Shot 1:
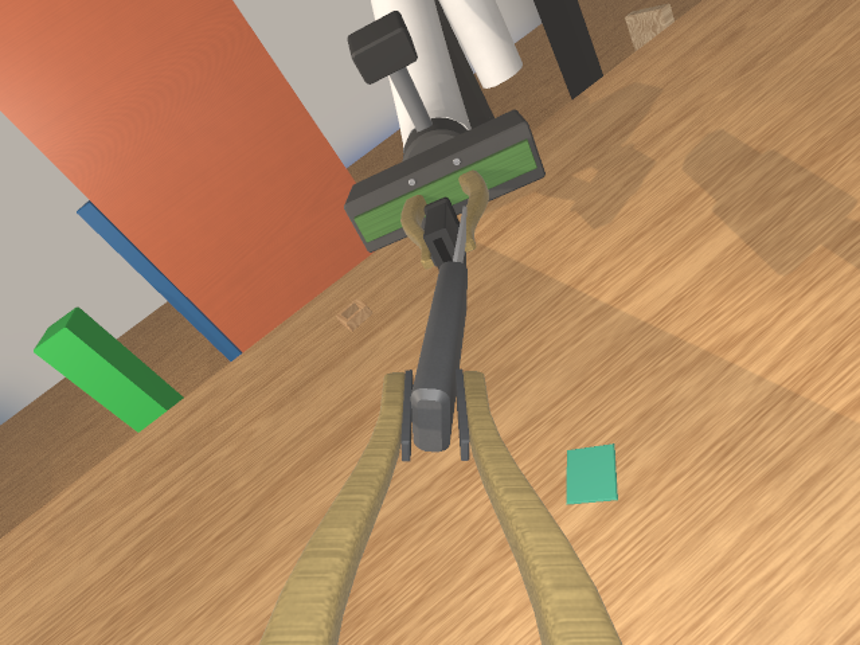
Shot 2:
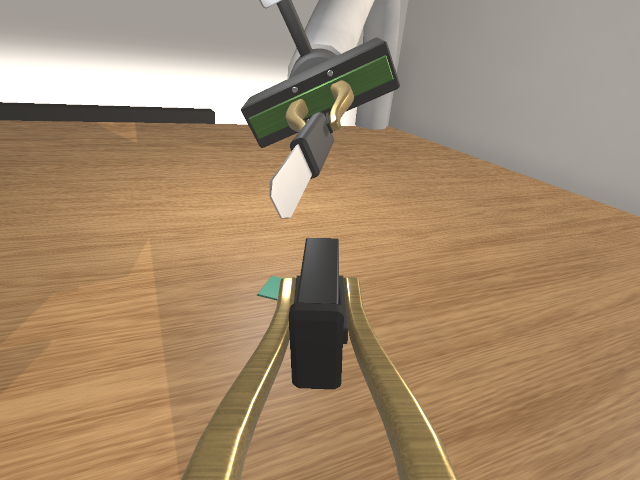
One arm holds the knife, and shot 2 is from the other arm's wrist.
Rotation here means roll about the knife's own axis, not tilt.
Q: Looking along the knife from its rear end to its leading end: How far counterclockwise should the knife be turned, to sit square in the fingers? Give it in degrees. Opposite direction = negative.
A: 0
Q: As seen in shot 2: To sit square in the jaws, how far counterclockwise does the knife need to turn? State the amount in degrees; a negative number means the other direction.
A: 0
